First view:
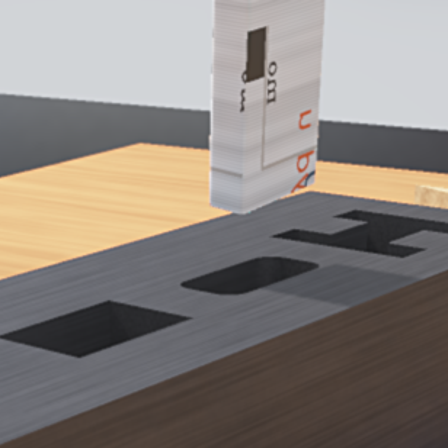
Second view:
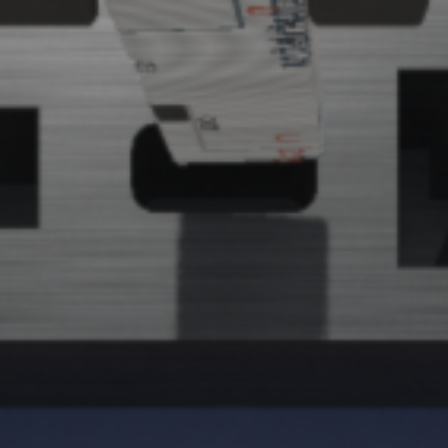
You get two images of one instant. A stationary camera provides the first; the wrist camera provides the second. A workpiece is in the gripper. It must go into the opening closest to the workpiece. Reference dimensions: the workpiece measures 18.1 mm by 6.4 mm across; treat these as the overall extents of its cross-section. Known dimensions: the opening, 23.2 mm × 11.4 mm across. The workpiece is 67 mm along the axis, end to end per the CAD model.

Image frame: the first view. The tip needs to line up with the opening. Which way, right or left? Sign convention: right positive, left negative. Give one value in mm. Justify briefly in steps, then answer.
Tip at [262, 194], opening at [251, 274]
Gap along the axis ≈ 11.4 mm
Pushed straight in, it lands at [261, 271]
Its miss has a component of 10.7 px right
Scale that way ≈ 6.78 px/mm
Offset = 10.7 / 6.78 = 1.6 mm
Final answer: -1.6
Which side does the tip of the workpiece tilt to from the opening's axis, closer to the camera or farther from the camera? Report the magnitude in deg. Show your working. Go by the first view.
Tip at [262, 194]
20 mm back along its center line: [268, 55]
If it were straight, that would be at [264, 51]
The difference has a component of 2.2 px closer to the camera
At about 0.82 px/mm, that's 2.2 / 0.82 = 2.7 mm
Its back end leans asin(2.7 / 20) = 8° that way, so its tip points farther from the camera
Final answer: Farther, 8°
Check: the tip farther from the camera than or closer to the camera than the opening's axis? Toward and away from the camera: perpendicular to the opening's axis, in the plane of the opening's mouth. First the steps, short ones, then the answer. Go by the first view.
The first view: tip at [262, 194], opening at [251, 274]
The second view: tip at [248, 134], opening at [224, 167]
Let g be the gap along the axis, d the offset away from the first view's camera, and s the offset to the right in the first view
s ≈ 1.6 mm
In the first view it looks 11.7 mm out along the axis: 0.97 g + 0.25 d = 11.7
In the second view it looks 2.8 mm across the axis (right is positive): 0.78 d + 0.62 s = 2.8
Solving: g = 11.5 mm, d = 2.3 mm
Final answer: Farther
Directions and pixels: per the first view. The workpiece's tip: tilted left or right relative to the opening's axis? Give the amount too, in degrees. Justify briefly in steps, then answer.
Tip at [262, 194]
20 mm back along its center line: [268, 55]
If it were straight, that would be at [264, 51]
The difference has a component of 3.5 px right
At about 7.21 px/mm, that's 3.5 / 7.21 = 0.5 mm
Its back end leans asin(0.5 / 20) = 1° that way, so its tip points left
Final answer: Left, 1°
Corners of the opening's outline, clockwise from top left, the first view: [171, 285], [266, 254], [328, 264], [233, 297]
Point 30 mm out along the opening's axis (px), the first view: [253, 64]
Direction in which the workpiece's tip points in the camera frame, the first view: [0.02, 0.85, 0.52]
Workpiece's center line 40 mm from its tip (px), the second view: [220, 29]
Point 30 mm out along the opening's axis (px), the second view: [227, 74]
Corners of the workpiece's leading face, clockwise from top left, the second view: [172, 108], [325, 104], [325, 159], [173, 163]
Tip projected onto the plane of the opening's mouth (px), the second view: [246, 167]
